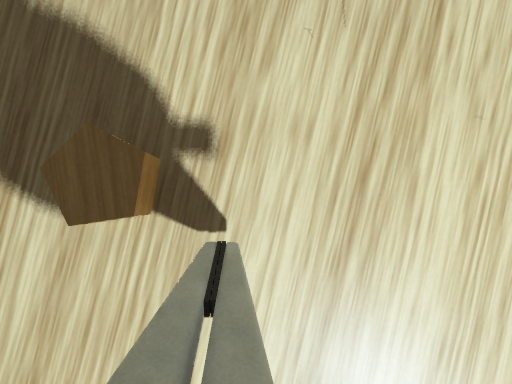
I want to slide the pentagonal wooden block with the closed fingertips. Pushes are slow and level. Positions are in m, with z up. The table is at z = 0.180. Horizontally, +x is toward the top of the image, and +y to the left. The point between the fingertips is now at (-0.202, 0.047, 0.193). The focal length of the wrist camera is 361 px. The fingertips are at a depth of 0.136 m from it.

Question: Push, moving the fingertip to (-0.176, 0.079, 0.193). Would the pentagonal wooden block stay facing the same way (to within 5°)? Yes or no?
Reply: No

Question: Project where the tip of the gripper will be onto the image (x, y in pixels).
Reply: (138, 176)
